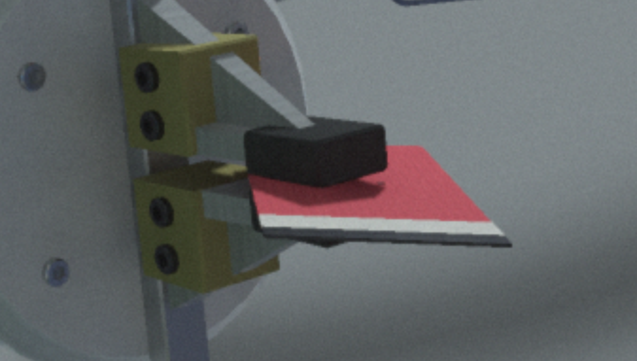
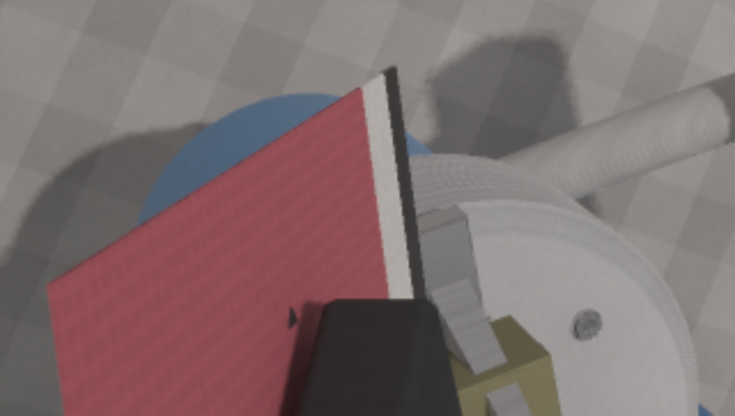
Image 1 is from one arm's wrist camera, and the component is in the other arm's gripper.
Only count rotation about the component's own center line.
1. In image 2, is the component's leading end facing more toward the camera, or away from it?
Away

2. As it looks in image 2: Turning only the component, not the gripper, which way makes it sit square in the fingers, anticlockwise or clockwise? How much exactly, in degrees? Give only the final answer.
7° clockwise

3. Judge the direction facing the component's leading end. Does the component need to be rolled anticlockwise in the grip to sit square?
Yes

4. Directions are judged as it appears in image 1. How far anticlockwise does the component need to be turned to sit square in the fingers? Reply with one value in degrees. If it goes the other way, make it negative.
7
